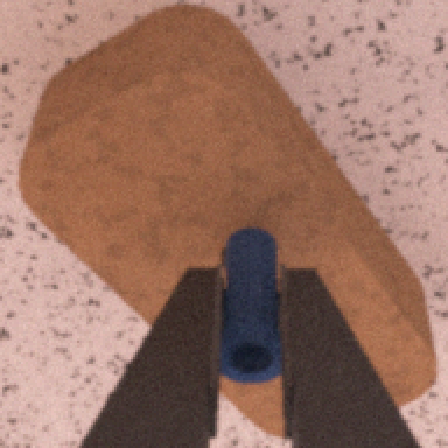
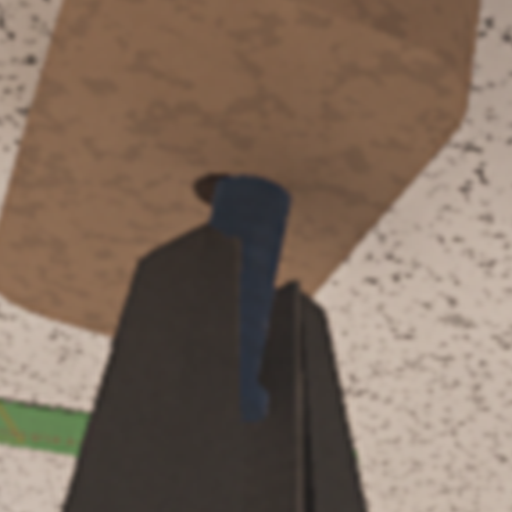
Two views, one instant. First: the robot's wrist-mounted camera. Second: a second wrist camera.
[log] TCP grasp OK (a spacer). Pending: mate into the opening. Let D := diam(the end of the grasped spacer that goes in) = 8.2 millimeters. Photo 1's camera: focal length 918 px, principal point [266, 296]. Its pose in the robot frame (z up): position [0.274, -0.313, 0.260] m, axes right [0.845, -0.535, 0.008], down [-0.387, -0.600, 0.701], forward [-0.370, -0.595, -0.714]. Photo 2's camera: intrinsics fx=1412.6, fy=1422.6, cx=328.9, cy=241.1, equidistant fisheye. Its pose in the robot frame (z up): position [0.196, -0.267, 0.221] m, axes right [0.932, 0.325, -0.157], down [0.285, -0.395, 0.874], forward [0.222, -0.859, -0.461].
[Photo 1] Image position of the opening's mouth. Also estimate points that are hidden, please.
[246, 257]
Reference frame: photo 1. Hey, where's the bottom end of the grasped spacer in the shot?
[251, 246]
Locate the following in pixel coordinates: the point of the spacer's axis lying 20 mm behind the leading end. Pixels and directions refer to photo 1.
[251, 338]
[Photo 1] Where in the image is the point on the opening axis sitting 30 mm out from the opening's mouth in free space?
[244, 402]
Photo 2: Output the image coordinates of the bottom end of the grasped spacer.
[253, 194]
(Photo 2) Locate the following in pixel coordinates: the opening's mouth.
[230, 194]
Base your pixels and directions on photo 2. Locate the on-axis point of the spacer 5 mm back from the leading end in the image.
[245, 236]
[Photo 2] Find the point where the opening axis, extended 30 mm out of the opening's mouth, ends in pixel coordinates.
[173, 461]
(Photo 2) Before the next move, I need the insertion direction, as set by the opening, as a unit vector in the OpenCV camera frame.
[0.16, -0.87, 0.46]
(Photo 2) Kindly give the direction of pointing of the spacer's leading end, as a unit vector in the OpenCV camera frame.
[0.16, -0.87, 0.46]
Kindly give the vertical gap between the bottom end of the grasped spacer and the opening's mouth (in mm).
0.2 mm
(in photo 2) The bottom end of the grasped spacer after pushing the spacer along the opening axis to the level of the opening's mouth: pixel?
[254, 193]
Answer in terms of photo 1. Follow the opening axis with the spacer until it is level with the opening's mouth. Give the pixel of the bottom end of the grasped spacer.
[251, 246]
